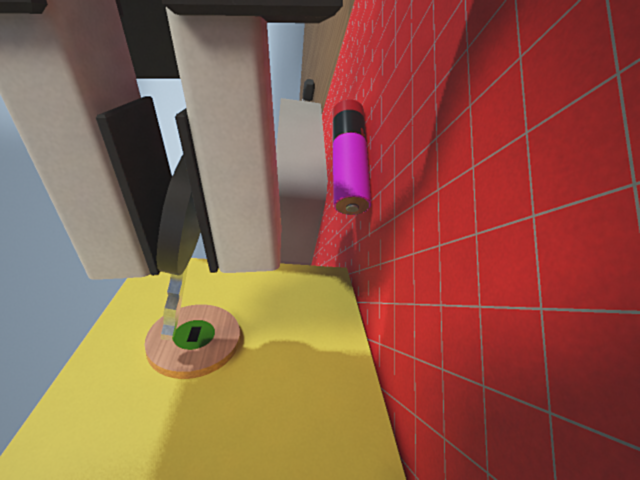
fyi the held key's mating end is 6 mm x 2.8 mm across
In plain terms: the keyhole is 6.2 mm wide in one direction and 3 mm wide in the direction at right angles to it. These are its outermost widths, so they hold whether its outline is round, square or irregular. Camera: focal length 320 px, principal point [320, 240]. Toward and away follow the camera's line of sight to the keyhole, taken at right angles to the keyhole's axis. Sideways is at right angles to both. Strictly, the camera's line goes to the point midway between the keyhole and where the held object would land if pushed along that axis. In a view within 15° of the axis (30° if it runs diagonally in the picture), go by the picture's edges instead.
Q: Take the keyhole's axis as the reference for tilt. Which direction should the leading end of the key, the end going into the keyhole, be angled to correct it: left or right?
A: right
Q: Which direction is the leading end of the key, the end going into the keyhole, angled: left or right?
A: left
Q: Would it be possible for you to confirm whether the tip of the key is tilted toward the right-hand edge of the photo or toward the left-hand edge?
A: It is tilted toward the left-hand edge.
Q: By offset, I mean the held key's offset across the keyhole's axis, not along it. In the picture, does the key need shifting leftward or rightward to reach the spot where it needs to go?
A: It needs shifting rightward.
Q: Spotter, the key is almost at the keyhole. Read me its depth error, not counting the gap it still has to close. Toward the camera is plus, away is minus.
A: +6.0 mm
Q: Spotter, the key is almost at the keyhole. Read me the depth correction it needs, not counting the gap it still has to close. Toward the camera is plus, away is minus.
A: -6.0 mm
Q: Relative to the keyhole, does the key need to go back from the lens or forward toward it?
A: Back from the lens, 6.0 mm.
